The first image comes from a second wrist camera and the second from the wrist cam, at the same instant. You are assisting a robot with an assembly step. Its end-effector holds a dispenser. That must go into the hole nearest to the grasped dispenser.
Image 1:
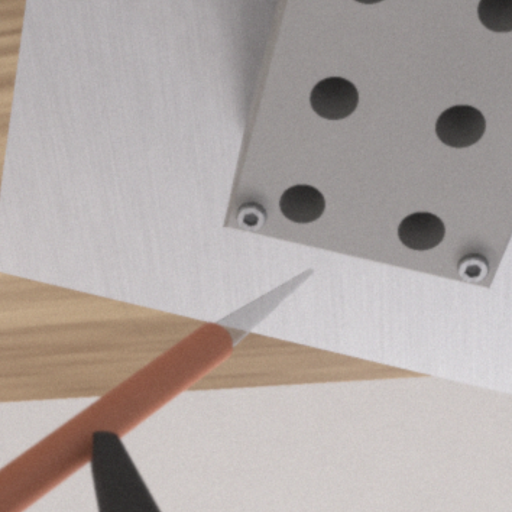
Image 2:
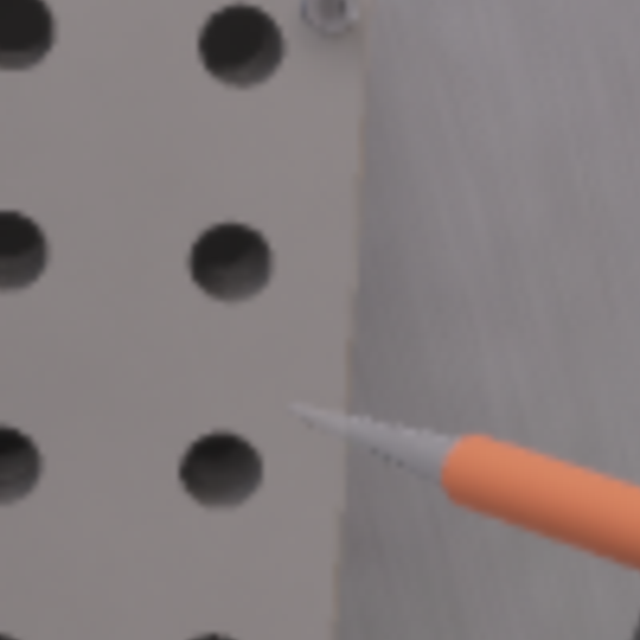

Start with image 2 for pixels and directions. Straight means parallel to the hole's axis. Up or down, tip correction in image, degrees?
Down 2°

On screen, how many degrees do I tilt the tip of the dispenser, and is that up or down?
2°, down

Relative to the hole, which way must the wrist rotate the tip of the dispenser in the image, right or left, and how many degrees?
Right, 28 degrees

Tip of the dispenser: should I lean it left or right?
Right.

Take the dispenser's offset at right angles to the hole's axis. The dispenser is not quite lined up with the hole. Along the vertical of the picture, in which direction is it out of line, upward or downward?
Downward

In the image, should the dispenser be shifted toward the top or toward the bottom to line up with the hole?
Toward the top
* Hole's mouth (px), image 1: (334, 98)
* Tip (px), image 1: (311, 271)
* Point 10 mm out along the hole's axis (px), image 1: (331, 121)
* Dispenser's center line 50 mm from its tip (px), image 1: (133, 401)
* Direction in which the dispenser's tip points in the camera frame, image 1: [0.66, -0.43, 0.62]
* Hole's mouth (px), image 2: (231, 262)
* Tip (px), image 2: (291, 409)
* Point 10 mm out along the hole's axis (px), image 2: (237, 276)
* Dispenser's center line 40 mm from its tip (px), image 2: (553, 499)
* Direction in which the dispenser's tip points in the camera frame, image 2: [-0.72, -0.21, 0.66]
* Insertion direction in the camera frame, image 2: [-0.31, -0.23, 0.92]
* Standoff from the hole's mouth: 69.7 mm
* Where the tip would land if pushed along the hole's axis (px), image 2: (236, 286)
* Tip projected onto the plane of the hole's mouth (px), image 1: (334, 85)
